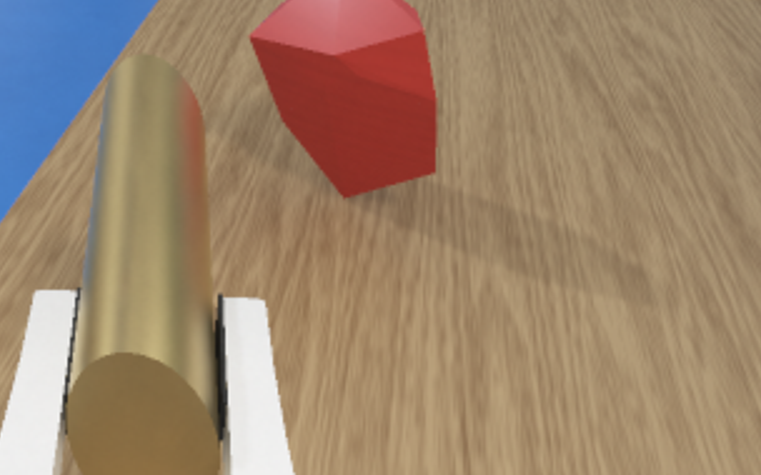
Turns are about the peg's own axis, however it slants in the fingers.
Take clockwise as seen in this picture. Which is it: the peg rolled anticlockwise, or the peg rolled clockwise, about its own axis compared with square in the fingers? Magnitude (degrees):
14 deg anticlockwise
